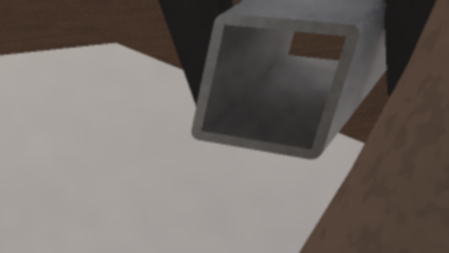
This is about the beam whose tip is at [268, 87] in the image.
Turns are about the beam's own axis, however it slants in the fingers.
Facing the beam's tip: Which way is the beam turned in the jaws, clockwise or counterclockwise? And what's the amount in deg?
clockwise, 19 deg

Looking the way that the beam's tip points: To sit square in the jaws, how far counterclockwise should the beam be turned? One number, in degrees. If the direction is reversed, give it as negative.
-19

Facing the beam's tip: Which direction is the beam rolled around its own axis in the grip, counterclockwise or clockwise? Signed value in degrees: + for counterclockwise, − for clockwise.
-19
